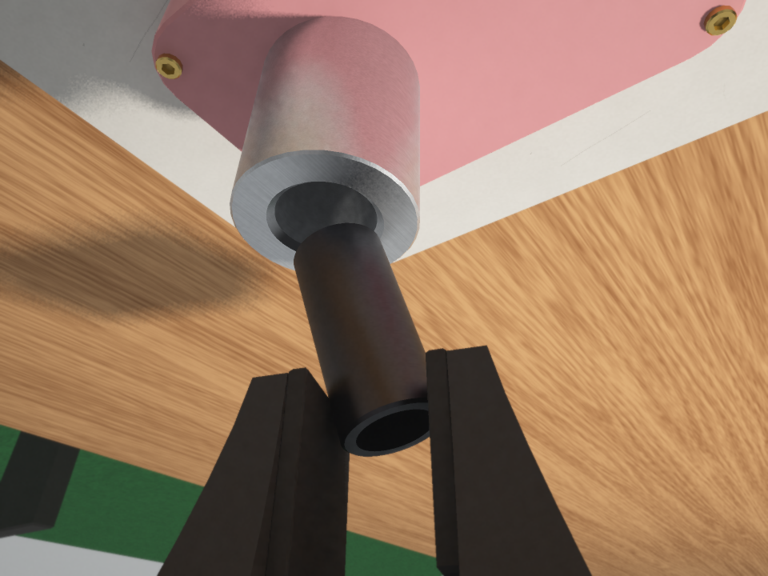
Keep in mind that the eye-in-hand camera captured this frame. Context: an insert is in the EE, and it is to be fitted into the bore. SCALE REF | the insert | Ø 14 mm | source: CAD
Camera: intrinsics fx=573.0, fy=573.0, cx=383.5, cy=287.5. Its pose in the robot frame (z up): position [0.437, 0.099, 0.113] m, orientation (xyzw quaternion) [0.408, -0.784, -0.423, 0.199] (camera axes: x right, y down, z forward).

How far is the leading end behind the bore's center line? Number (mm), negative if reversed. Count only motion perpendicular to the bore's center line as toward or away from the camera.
3.2

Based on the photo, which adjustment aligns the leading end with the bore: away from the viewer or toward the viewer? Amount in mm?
Toward, 3.2 mm

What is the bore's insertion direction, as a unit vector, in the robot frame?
[0.00, 0.00, -1.00]

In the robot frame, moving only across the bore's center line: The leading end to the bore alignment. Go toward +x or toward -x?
+x

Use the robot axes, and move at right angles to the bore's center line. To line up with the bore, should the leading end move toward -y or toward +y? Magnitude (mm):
-y, 0.5 mm

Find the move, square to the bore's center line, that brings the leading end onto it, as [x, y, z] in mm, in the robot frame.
[4.1, -0.5, 0.0]

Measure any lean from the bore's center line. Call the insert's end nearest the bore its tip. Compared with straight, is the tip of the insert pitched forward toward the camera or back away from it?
The tip is pitched back away from the camera.

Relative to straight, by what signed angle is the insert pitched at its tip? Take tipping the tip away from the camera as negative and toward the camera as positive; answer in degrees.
-7.2°

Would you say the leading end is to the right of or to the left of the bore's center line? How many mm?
Right, 2.5 mm

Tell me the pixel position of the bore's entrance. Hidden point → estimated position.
(325, 223)

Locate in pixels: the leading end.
(338, 256)

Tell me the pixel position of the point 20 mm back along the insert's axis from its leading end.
(373, 362)

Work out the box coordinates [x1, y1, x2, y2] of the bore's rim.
[274, 187, 376, 254]

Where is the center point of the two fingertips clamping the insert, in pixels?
(384, 391)

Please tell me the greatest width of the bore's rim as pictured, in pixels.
104 px

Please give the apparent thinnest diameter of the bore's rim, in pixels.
67 px

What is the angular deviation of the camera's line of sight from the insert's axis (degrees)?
48.6°

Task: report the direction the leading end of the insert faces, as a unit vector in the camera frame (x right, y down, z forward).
[-0.28, -0.75, 0.60]

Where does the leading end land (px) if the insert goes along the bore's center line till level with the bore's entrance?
(340, 238)
